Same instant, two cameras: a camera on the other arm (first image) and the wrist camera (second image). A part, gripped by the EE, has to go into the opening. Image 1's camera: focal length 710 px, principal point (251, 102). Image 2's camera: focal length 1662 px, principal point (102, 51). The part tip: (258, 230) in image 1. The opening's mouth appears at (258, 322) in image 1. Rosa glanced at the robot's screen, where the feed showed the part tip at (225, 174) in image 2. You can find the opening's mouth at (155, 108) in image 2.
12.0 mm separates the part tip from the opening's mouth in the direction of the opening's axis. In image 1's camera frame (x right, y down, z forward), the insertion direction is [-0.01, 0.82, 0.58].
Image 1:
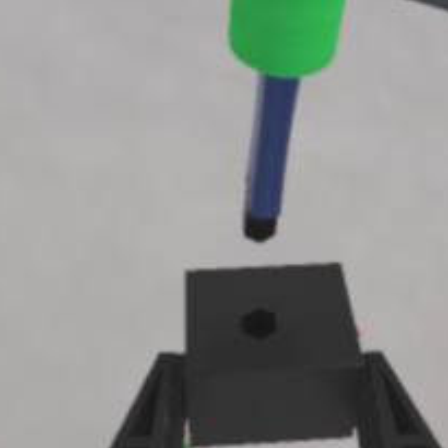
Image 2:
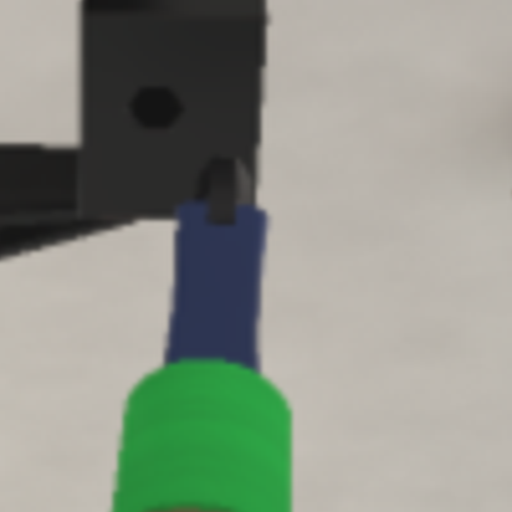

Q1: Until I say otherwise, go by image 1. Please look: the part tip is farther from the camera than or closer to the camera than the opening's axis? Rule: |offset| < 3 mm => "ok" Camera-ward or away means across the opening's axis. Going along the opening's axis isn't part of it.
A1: farther
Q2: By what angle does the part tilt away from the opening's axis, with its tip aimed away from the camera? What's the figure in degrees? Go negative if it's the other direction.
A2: 4.3
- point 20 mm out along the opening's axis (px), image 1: (261, 225)
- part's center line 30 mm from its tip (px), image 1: (279, 64)
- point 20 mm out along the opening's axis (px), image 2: (156, 217)
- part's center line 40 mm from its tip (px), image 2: (203, 478)
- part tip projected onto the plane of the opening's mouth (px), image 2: (220, 112)
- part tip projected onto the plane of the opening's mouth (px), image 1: (257, 286)
